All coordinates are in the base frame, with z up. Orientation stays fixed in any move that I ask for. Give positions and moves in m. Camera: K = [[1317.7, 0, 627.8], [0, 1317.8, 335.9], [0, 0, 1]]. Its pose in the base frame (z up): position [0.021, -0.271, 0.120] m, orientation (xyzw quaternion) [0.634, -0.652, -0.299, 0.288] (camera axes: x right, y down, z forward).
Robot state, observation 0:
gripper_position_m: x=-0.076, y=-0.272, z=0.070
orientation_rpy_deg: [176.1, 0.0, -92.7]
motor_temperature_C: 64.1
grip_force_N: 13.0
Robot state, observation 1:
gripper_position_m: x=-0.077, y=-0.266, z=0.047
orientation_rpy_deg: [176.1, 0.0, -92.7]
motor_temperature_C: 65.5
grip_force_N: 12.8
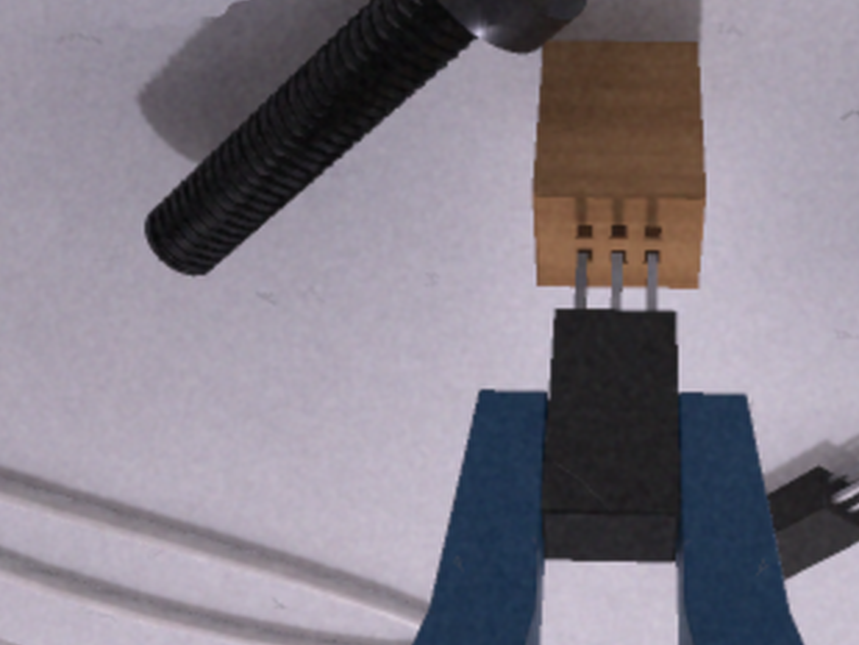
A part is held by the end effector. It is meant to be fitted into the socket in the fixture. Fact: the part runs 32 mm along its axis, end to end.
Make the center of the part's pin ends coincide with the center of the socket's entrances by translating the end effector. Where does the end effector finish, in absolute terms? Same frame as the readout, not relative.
x=-0.077, y=-0.266, z=0.044
